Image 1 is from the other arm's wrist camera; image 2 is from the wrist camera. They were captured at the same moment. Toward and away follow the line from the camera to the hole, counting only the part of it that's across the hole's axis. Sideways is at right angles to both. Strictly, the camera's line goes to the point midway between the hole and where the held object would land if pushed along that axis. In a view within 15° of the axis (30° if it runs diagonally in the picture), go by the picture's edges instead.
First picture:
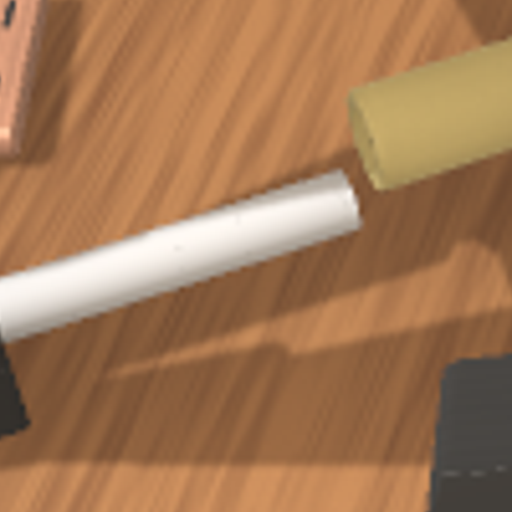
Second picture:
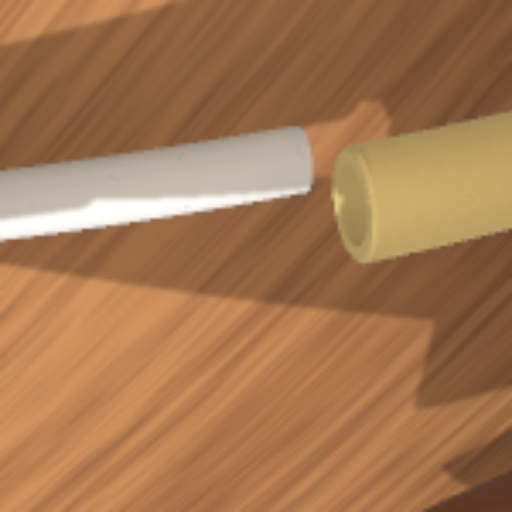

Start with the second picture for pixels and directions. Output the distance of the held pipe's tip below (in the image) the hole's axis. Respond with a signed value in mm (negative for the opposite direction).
-5.8
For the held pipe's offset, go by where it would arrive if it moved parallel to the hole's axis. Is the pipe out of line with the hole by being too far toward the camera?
No
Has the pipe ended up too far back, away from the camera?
Yes
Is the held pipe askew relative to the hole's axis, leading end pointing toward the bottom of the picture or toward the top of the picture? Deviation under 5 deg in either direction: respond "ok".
ok
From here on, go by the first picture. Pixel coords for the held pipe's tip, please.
[349, 199]
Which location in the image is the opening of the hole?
[363, 141]
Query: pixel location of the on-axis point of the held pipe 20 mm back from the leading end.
[183, 253]
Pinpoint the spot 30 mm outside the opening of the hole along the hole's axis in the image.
[107, 223]
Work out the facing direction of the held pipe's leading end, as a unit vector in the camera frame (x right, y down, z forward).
[0.92, -0.28, 0.28]
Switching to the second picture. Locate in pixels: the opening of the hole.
[351, 205]
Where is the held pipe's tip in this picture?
[301, 158]
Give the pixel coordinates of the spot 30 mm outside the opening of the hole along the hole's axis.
[55, 256]
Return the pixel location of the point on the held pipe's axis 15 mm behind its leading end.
[163, 182]
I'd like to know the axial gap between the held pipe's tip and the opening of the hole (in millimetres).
2.5
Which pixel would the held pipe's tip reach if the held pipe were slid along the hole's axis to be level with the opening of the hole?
[323, 154]
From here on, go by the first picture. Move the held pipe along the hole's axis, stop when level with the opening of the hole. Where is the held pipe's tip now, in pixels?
[370, 192]
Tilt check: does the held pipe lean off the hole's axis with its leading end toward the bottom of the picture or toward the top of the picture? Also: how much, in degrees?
0.0 deg
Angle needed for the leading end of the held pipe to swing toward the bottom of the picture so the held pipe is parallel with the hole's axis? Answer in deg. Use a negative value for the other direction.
0.0
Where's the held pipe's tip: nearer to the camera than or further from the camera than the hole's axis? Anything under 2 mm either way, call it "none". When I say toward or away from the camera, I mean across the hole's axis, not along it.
Further
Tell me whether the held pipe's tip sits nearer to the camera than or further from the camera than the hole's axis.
Further
